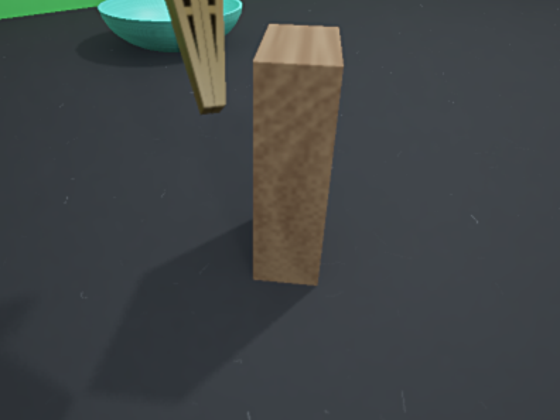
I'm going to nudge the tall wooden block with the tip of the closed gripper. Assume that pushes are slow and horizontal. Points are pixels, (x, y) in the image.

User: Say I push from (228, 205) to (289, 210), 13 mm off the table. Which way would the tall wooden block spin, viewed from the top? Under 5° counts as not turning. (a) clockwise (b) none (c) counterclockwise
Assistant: a
